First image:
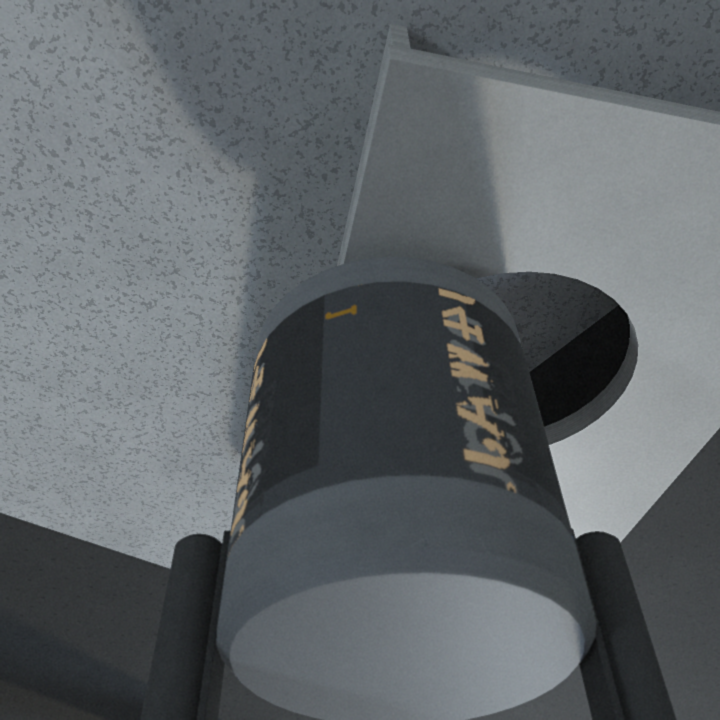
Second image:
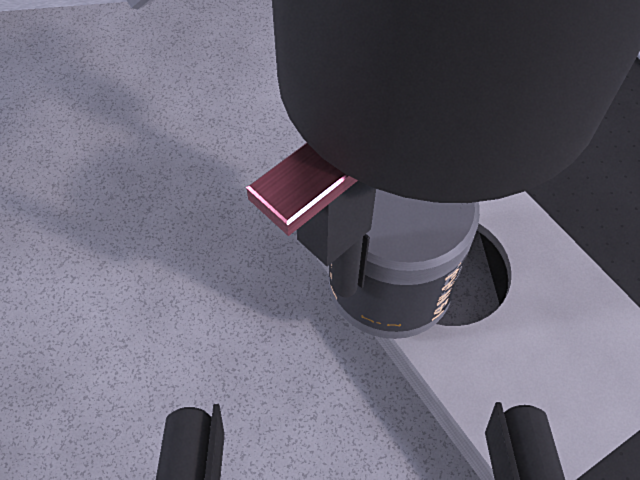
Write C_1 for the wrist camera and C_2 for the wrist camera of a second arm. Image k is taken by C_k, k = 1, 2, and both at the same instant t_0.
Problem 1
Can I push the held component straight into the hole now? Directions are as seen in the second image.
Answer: No. Move the held component 20.8 mm right and 17.7 mm to the far side. Then slide it straight in.

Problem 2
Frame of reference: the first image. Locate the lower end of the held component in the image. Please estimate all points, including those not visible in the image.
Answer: (387, 358)

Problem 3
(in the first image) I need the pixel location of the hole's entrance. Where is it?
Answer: (504, 375)

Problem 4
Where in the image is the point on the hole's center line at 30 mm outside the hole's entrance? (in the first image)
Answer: (531, 494)

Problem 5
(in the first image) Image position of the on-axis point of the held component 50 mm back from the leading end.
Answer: (401, 595)

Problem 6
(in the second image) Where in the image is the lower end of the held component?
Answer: (390, 283)

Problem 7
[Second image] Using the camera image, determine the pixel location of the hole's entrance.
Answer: (446, 266)

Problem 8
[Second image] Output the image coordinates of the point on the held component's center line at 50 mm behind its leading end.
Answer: (402, 217)

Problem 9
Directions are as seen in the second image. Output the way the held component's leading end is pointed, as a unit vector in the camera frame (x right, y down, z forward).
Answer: [0.01, 0.52, 0.86]

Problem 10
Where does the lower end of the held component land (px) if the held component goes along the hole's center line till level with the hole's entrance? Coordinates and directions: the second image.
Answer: (389, 288)

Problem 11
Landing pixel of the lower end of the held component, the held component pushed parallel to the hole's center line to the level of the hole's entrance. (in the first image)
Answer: (386, 341)

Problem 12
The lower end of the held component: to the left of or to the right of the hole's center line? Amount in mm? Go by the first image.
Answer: Left, 22.9 mm

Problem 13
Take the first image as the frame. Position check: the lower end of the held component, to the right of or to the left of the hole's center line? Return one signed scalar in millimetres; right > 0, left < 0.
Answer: -22.9
